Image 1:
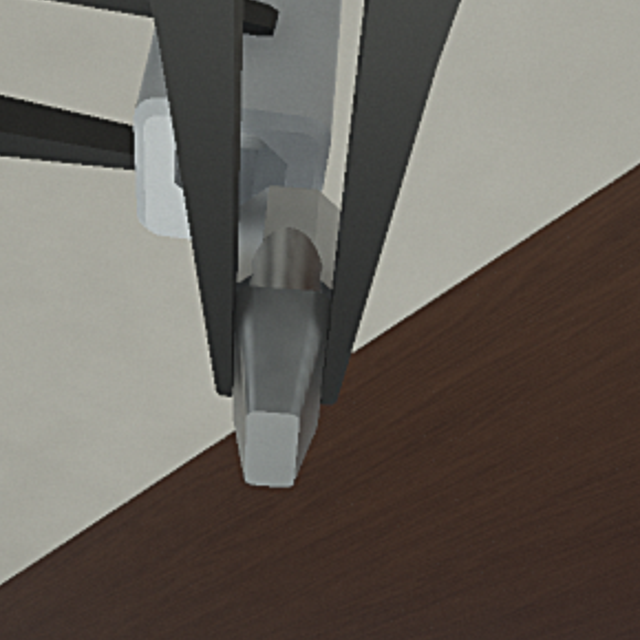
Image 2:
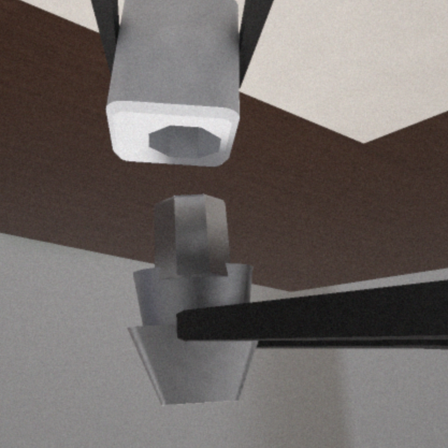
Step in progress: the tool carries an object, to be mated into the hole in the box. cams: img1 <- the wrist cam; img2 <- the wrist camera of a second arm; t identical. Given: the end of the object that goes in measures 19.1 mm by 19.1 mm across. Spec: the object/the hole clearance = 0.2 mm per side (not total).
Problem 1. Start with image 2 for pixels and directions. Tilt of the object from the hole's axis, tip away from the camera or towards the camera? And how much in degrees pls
Towards, 0.3°

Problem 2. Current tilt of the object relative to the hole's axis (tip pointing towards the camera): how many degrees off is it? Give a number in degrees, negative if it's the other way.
0.3

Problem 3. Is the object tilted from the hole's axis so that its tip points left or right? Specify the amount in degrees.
Left, 5.9°

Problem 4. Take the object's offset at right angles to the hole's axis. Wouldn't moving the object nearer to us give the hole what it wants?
Yes

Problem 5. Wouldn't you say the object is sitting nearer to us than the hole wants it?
No
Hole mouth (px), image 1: (230, 173)
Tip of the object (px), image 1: (291, 229)
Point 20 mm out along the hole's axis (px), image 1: (216, 261)
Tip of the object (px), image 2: (189, 206)
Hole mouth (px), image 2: (184, 142)
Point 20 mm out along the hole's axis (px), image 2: (179, 215)
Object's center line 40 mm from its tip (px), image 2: (198, 376)
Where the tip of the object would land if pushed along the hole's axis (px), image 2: (191, 161)
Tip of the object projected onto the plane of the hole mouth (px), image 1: (297, 171)
